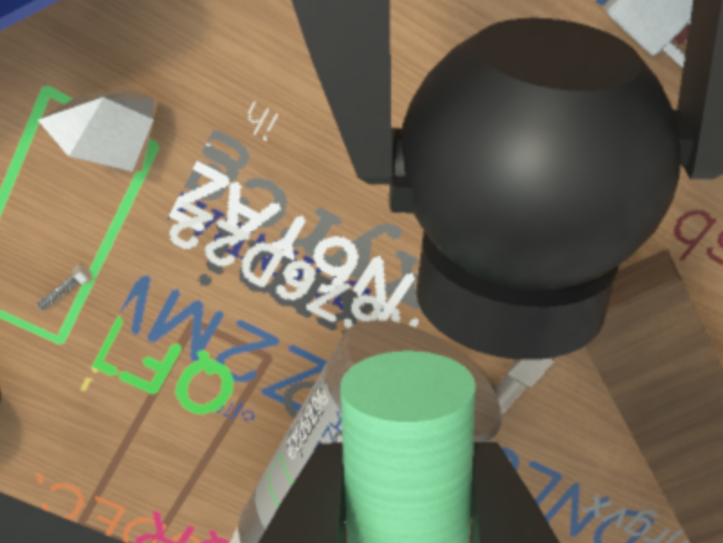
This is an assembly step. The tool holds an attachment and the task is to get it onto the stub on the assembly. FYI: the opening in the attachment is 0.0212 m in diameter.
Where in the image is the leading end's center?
(510, 300)

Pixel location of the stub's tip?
(407, 384)

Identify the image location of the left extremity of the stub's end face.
(340, 383)

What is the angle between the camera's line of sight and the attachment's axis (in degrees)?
54 degrees

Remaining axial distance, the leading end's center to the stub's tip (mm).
16.8 mm

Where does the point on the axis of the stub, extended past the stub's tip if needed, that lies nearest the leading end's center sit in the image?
(407, 286)

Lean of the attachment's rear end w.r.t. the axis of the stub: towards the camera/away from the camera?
towards

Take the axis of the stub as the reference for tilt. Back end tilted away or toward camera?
toward

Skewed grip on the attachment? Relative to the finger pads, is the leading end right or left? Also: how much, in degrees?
left, 5 degrees

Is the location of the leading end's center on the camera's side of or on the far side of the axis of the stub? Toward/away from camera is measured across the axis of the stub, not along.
camera's side

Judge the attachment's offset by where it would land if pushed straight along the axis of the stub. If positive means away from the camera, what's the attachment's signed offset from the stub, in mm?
-3.7 mm

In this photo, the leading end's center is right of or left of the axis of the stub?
right

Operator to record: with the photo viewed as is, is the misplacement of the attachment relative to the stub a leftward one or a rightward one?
Rightward

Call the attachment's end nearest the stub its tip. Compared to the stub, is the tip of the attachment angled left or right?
Left.

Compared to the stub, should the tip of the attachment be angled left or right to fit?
Right.
